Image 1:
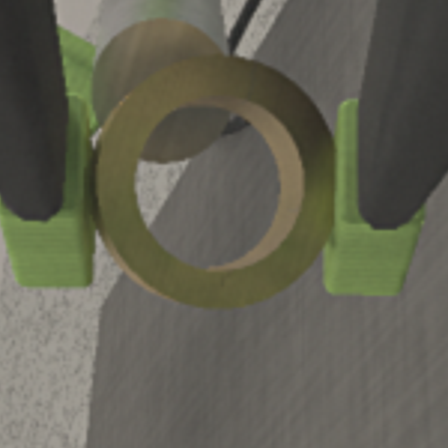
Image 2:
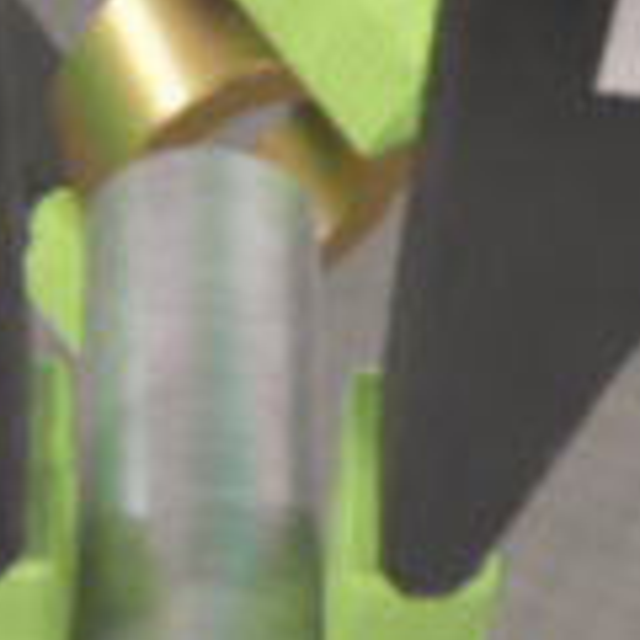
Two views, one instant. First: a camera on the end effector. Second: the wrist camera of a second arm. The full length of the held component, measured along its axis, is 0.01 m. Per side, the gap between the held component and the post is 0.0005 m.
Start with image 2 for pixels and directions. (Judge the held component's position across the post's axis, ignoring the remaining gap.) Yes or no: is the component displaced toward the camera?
No
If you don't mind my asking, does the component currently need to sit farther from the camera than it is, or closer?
closer
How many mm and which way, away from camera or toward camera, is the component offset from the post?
6.8 mm away from the camera.
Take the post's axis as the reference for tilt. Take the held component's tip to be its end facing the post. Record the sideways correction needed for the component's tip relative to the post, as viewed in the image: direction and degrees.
Left, 22°
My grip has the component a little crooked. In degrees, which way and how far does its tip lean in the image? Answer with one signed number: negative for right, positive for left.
-22°
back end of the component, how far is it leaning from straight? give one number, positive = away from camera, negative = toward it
-3°
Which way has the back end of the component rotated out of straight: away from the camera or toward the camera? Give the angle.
Toward the camera, 3°
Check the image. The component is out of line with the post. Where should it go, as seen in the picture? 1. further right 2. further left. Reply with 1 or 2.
2
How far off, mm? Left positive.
-3.9 mm
